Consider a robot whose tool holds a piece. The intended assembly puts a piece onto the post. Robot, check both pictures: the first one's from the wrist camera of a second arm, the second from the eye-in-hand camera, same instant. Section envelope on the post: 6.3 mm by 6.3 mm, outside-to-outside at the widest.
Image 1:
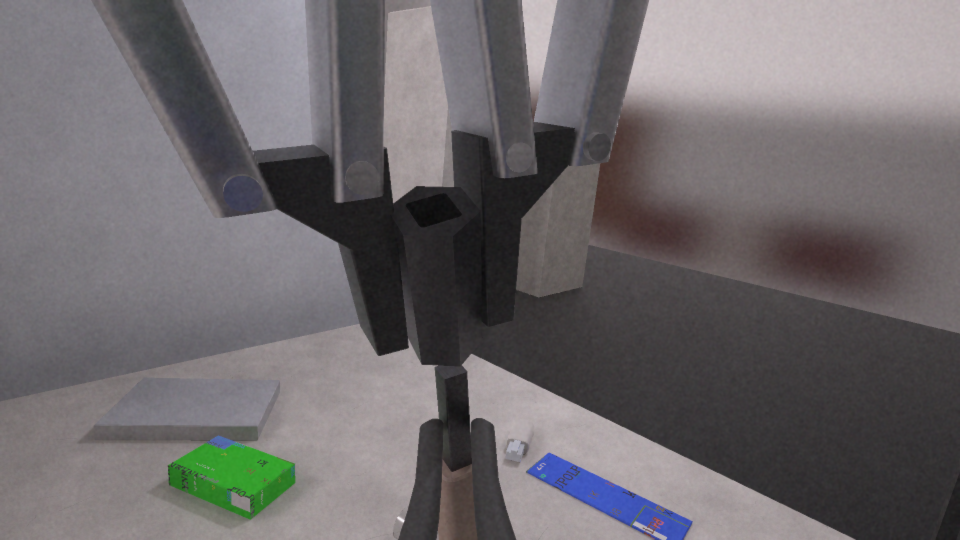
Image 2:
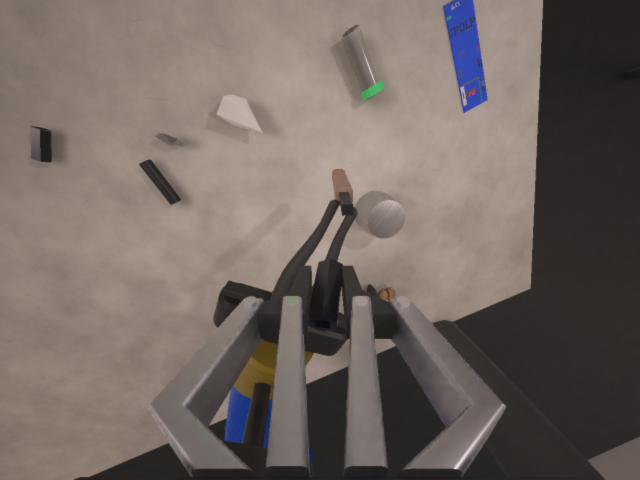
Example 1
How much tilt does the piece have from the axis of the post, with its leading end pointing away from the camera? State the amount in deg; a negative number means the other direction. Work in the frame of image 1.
20.9
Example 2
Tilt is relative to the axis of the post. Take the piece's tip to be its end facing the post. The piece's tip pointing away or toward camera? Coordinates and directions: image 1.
away
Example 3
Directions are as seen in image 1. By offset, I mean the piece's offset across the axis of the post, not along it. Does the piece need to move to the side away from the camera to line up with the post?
Yes
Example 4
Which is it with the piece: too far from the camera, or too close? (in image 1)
Too close to the camera, 24.6 mm.
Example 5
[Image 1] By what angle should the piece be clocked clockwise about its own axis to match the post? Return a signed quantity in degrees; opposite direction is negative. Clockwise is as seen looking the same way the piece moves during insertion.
-2.8
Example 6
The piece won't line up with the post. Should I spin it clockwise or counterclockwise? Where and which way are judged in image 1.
Spin it 2.8° counterclockwise.
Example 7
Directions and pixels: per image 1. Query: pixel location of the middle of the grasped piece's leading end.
[444, 340]
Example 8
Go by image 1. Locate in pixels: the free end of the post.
[450, 369]
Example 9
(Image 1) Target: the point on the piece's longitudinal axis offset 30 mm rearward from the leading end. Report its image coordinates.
[433, 212]
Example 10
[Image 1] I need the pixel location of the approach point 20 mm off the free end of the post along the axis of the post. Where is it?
[445, 296]
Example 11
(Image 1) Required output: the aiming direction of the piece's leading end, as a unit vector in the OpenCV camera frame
[0.01, 0.73, 0.68]
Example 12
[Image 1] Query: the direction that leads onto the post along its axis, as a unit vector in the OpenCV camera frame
[0.04, 0.93, 0.38]
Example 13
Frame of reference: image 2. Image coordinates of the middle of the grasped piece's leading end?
[330, 267]
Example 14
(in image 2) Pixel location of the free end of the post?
[347, 210]
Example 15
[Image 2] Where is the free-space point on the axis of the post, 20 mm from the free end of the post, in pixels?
[351, 223]
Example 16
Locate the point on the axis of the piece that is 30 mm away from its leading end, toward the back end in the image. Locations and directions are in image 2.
[322, 323]
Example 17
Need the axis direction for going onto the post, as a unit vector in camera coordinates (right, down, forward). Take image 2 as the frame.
[0.00, -0.45, 0.89]
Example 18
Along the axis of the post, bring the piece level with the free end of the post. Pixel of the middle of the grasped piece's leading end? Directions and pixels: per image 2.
[330, 247]
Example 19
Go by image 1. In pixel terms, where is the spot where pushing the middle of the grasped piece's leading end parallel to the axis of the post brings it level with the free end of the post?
[451, 435]
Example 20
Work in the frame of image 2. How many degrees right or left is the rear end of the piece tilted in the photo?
10.0° left.
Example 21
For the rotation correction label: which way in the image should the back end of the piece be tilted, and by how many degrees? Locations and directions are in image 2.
Right, 10.0°
